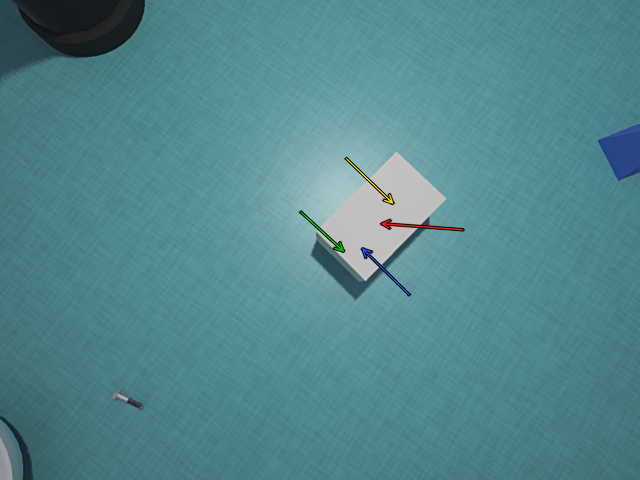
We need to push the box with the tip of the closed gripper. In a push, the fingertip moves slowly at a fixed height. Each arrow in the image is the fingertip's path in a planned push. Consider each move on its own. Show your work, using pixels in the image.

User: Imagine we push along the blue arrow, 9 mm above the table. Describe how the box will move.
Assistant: Center of mass: (376, 220)
Path: (409, 294) to (362, 249)
Looking along the push, its line passes 19 mm left of the center of mass.
Pushing on the left turns it clockwise.
Answer: It slides, and turns clockwise by about 35° (seen from above).

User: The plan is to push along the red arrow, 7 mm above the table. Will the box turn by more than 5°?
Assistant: Center of mass: (376, 220)
Path: (463, 229) to (382, 223)
Looking along the push, its line passes 1 mm right of the center of mass.
The fingertip meets that side 41° from head-on, so it slides along it, and the force ends up right of the center of mass.
That turns it counterclockwise.
Answer: Yes.

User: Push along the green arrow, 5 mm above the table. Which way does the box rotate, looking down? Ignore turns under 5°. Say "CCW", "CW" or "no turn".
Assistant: Center of mass: (376, 220)
Path: (300, 212) to (343, 250)
Looking along the push, its line passes 30 mm right of the center of mass.
Pushing on the right turns it counterclockwise.
Answer: CCW
